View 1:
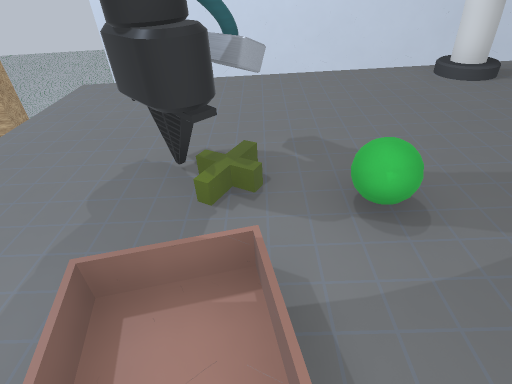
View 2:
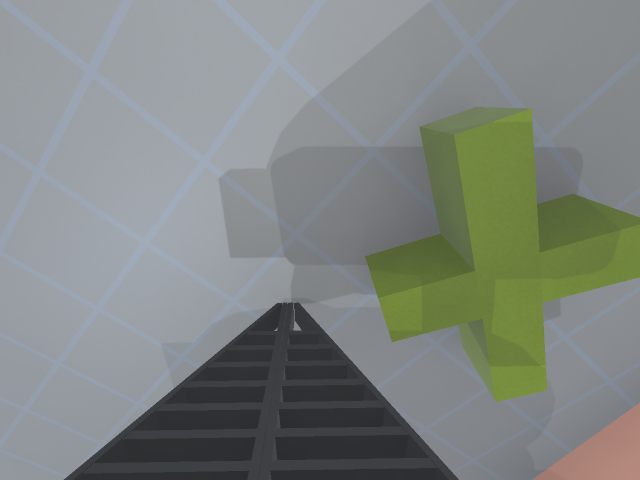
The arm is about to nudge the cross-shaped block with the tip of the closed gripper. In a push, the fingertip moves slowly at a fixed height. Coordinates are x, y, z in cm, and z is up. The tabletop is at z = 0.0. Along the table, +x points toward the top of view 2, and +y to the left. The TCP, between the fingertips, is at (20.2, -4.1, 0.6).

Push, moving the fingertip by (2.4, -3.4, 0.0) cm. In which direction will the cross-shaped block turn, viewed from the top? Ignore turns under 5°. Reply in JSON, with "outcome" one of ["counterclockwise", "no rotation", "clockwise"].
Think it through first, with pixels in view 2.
The push goes from (288, 311) to (407, 240).
In view 2, it goes mostly right.
The center of mass is at (486, 264). Projected to the push's height, it's at (477, 255).
The push's line passes above the center of mass.
Pushing right, above the center of mass, turns it clockwise.
Answer: {"outcome": "clockwise"}
